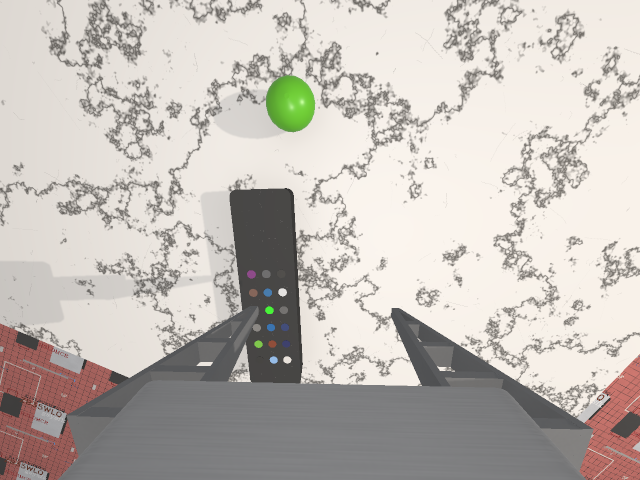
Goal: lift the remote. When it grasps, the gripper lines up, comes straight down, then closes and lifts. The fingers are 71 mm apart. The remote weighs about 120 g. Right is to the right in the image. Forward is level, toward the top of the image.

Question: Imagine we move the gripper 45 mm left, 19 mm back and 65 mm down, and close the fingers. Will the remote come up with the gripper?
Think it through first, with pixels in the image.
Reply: Open fingertips: (228, 290) and (313, 291)
Their height above the table: 14 mm
Way in: clear.
The fingers overlap it by 4 mm from their tips.
Width at the pads: 45 mm
Once gripped, the pads press on it head-on.
Weight: about 120 g
Center of mass: (270, 292), 4 mm horizontally from the middle of where it's gripped
The pads can hold that.
Answer: Yes
